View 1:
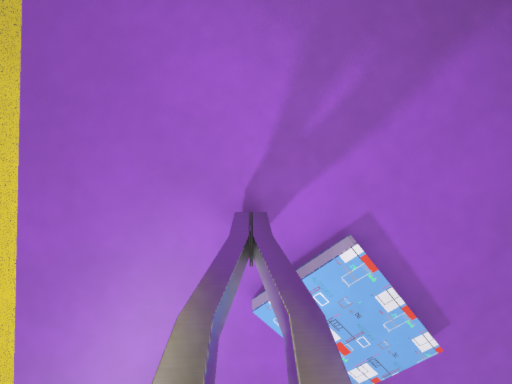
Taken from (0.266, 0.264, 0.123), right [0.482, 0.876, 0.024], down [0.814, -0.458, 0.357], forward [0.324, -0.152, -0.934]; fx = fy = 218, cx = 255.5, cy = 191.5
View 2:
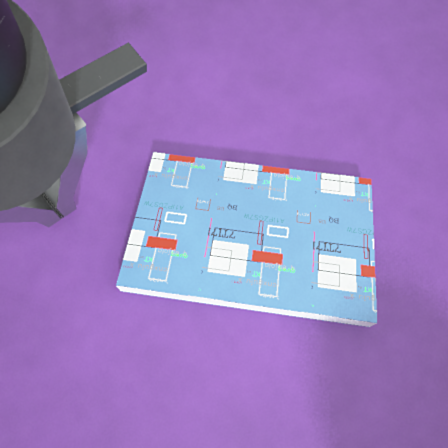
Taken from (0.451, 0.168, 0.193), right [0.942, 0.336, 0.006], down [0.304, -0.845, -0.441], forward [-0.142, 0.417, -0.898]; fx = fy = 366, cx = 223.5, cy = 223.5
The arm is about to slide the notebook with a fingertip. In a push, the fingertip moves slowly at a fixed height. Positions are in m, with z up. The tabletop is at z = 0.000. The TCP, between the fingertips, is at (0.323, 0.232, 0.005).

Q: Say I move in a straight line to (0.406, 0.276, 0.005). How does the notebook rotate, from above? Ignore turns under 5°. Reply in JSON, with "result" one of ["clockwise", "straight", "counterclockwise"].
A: {"result": "clockwise"}
